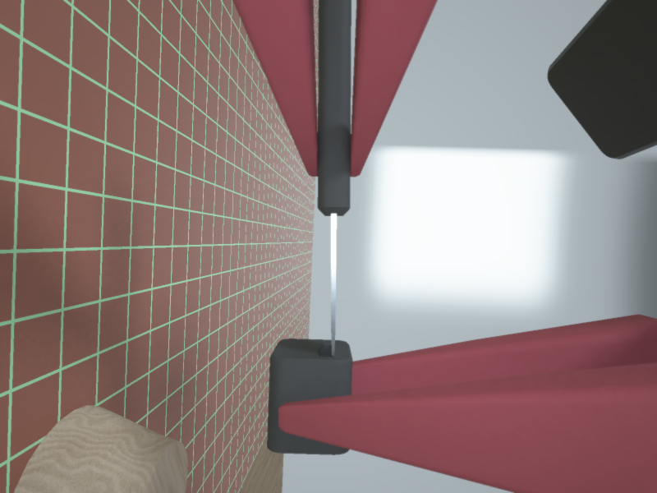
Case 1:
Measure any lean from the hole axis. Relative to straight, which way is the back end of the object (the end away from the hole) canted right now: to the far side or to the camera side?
Camera side

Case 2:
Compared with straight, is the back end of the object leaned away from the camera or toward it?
Toward the camera

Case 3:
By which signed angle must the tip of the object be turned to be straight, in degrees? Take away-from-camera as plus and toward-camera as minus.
-2°

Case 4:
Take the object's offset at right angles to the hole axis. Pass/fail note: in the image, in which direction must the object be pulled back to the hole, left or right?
Left

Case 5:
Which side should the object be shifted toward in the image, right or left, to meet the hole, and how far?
Left, 2.4 mm
